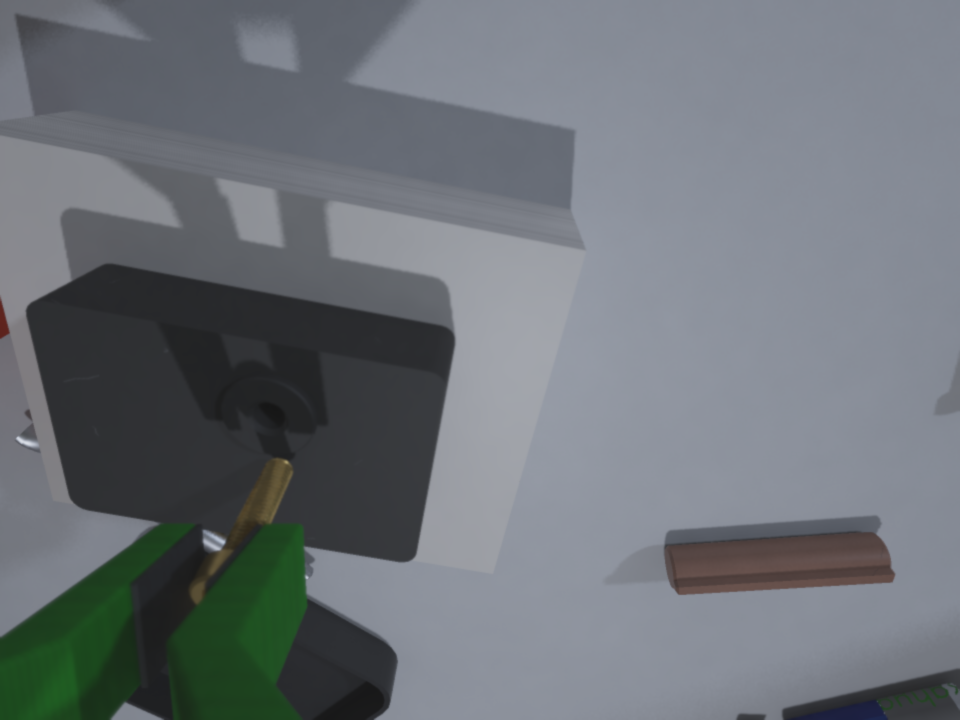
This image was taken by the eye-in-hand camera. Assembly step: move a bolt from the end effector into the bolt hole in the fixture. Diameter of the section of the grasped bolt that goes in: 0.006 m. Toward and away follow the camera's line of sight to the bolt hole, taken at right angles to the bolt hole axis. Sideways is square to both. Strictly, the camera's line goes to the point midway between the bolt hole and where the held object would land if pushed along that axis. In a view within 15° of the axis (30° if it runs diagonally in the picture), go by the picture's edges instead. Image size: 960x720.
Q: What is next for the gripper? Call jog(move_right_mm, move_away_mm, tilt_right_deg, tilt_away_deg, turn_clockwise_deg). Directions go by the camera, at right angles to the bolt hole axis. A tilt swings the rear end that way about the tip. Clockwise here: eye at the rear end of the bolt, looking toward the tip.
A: jog(-7.3, -9.2, -2, 2, 0)
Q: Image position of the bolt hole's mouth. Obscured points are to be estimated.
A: (267, 418)
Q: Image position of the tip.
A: (279, 468)
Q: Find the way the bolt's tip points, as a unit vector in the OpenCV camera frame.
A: [0.00, -0.48, 0.88]
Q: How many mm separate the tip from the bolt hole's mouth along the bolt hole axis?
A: 1.6 mm
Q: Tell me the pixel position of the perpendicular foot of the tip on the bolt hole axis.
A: (264, 423)
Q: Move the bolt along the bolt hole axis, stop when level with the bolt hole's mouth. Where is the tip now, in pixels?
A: (282, 463)
